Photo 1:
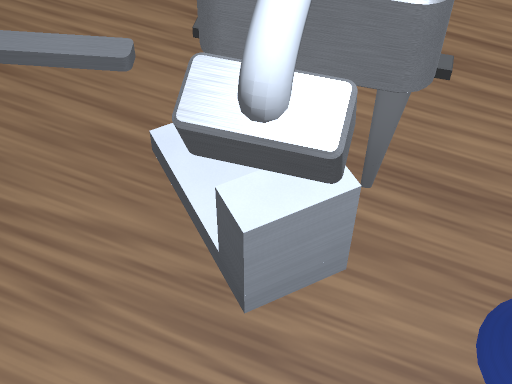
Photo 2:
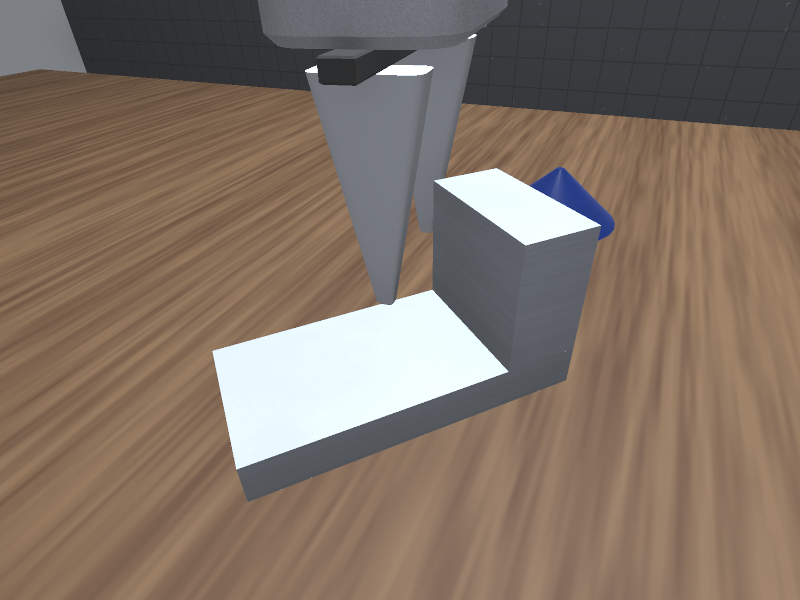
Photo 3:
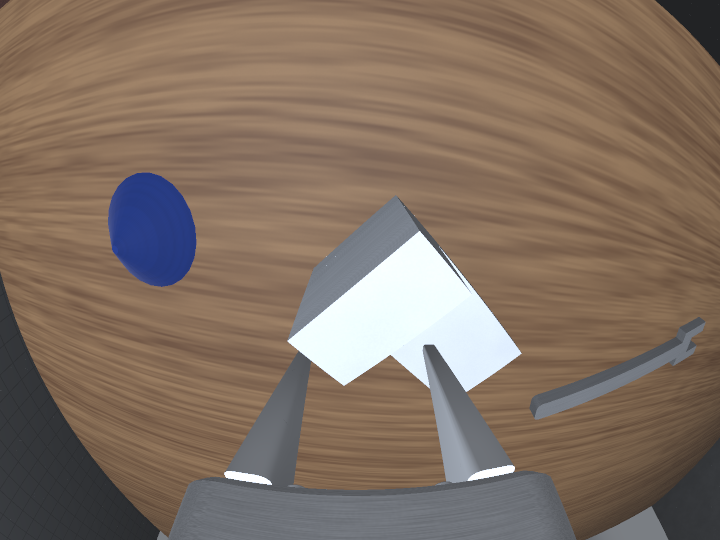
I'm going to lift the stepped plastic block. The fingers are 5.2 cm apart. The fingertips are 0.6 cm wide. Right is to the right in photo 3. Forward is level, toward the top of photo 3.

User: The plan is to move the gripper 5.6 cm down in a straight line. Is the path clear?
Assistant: No.
